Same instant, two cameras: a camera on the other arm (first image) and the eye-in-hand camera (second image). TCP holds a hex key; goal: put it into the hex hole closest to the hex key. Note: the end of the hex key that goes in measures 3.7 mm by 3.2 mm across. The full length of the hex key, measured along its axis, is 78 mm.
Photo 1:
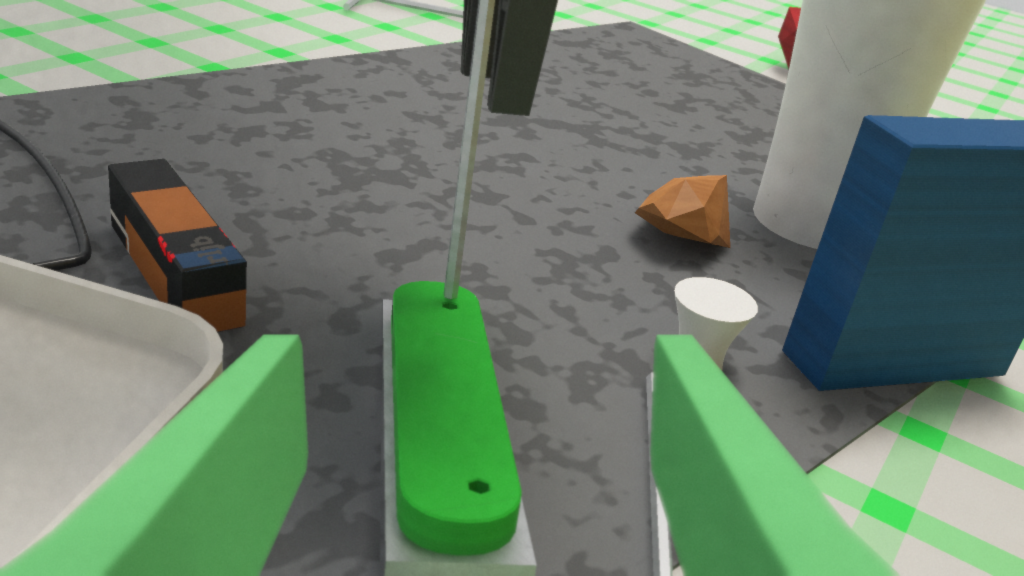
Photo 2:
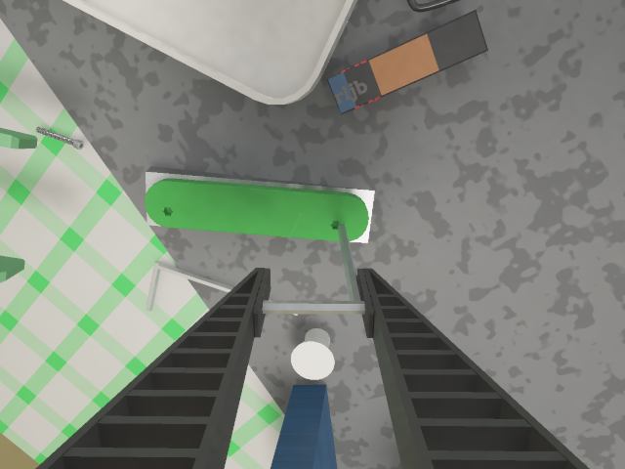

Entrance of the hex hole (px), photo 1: (450, 305)
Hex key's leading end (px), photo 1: (450, 296)
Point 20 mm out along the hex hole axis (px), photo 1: (459, 229)
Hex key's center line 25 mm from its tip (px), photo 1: (462, 201)
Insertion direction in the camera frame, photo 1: [-0.14, 0.91, 0.39]
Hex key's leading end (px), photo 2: (341, 226)
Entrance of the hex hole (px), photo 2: (335, 225)
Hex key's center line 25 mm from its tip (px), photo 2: (345, 245)
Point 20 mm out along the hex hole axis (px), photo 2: (337, 239)
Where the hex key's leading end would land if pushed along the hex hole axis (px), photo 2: (341, 226)
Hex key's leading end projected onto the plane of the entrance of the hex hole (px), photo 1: (449, 301)
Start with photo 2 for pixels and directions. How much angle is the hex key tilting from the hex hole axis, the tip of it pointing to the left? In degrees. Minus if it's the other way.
0
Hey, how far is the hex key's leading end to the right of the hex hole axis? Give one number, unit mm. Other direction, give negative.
2.5
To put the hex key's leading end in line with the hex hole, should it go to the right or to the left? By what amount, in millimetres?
2.5 mm left
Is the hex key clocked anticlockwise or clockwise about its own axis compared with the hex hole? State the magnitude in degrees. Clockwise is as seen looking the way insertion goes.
Can't tell exactly from this view: probably between 8° clockwise and 21° anticlockwise. I'd look again from closer, or from another side.
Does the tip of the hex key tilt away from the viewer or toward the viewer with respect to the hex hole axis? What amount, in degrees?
0°
